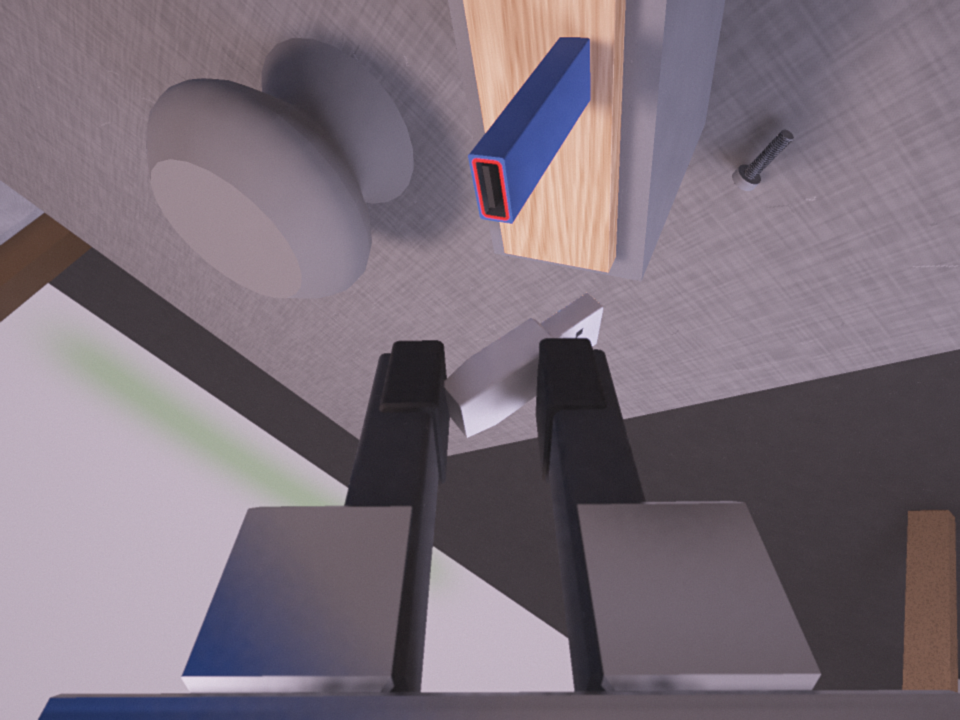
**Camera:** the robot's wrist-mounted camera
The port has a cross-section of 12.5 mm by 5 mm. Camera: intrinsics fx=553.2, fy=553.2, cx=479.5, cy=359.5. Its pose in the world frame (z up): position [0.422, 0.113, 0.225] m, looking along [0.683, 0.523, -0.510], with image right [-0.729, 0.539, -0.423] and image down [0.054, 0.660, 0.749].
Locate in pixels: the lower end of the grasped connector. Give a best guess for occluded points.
(592, 318)
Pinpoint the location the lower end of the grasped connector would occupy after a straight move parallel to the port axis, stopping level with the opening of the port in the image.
(611, 276)
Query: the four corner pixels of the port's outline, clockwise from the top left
(474, 160), (498, 163), (506, 218), (484, 214)
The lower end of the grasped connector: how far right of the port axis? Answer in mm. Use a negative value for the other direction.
29.4
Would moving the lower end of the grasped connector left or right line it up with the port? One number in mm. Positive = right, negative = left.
-29.4
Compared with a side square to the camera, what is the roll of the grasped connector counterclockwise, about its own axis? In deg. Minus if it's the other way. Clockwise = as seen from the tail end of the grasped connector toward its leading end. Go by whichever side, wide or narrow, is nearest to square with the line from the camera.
26.4
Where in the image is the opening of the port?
(491, 190)
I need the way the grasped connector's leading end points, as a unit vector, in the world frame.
[-0.42, 0.23, -0.88]
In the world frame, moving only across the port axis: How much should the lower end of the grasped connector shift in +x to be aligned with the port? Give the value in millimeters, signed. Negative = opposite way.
14.6
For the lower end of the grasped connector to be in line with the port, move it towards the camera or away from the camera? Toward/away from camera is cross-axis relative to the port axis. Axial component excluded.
towards
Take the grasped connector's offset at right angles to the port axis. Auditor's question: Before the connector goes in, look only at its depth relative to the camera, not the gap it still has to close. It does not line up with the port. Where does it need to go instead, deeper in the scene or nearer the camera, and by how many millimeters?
Nearer the camera, 4.3 mm
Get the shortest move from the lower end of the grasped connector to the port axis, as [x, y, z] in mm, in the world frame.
[14.6, -25.9, 0.0]
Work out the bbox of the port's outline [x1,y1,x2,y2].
[474, 160, 506, 218]
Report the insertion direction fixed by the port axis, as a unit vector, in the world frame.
[0.00, 0.00, -1.00]
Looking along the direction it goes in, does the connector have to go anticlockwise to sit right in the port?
Yes
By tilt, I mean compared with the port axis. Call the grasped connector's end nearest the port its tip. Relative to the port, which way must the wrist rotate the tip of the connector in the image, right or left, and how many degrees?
Left, 26.2 degrees
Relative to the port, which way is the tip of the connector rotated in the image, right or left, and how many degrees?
Right, 26.2 degrees
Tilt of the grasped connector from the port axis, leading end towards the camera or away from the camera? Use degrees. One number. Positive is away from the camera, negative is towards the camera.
-12.6
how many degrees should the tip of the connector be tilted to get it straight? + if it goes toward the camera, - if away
-12.6°
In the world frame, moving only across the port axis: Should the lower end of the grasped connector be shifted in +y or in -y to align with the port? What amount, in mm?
-y, 25.9 mm
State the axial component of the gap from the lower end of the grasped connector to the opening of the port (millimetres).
12.2 mm
